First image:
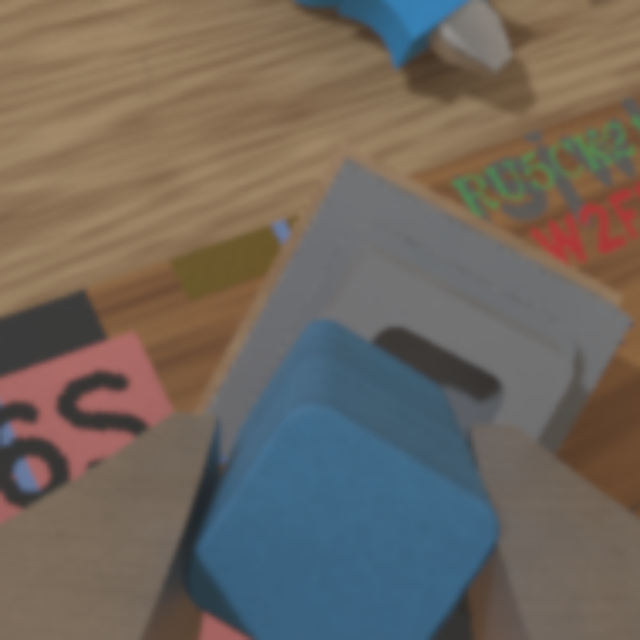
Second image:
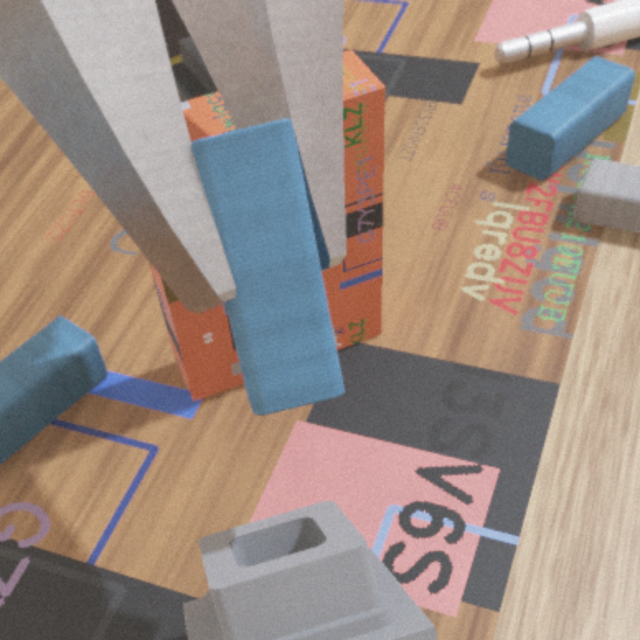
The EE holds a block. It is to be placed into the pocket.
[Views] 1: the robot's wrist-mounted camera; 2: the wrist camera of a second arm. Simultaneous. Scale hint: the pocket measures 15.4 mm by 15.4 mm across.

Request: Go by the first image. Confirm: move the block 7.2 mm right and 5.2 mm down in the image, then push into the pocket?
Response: Not yet. Tilt the block's tail end 3 degrees down in the image, pivoting on its tip. Roll it 4 degrees counterclockwise, as seen from its tail end. Then make that move, and slide it straight in.
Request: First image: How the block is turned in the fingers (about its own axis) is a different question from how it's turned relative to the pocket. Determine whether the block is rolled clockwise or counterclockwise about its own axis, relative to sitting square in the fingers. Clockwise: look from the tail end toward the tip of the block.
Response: Clockwise
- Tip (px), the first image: (343, 422)
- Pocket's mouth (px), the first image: (414, 414)
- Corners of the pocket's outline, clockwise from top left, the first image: (385, 316), (513, 385), (442, 507), (314, 441)
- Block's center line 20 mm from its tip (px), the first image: (342, 477)
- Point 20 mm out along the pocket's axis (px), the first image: (424, 468)
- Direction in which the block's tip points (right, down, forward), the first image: [-0.05, 0.05, 1.00]
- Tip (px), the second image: (295, 396)
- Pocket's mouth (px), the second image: (276, 540)
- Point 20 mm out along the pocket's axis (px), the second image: (246, 428)
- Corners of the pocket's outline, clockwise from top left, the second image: (227, 539), (310, 514), (330, 542), (238, 570)
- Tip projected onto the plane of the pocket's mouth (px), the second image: (327, 527)
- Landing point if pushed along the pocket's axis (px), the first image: (344, 366)
